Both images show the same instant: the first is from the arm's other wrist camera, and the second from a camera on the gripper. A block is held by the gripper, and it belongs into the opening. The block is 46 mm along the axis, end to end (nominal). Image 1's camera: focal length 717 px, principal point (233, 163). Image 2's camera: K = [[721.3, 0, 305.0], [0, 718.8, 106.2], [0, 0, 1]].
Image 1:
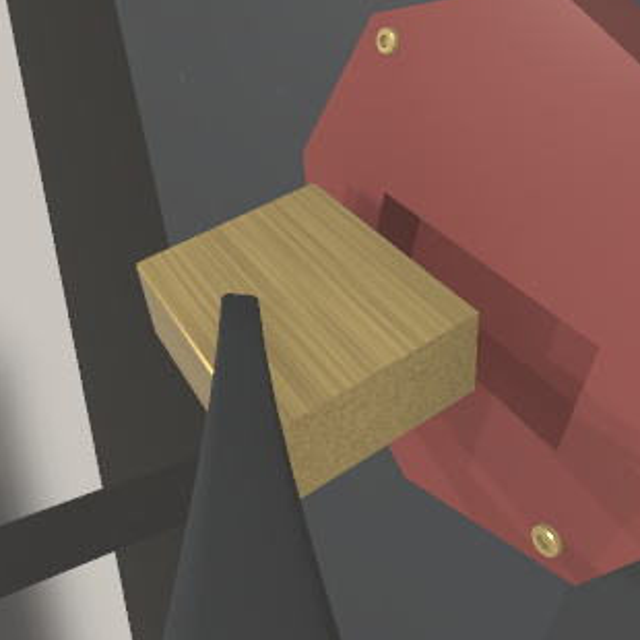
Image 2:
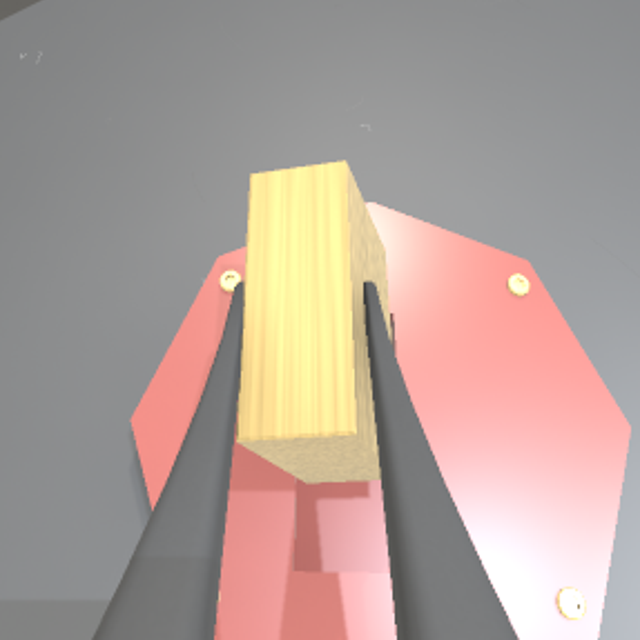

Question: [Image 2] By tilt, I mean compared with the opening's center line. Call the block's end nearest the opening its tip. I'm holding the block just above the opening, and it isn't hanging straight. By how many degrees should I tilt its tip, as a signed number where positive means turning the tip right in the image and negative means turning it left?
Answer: -15°
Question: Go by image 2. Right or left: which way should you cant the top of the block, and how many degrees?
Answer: Right, 15 degrees
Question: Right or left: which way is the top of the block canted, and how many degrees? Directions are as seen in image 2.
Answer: Left, 15 degrees
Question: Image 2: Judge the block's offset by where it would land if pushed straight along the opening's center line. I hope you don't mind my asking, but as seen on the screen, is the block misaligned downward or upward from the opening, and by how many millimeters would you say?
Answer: Upward, 14.4 mm
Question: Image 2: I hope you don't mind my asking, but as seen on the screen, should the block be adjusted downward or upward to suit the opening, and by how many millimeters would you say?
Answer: Downward, 14.4 mm
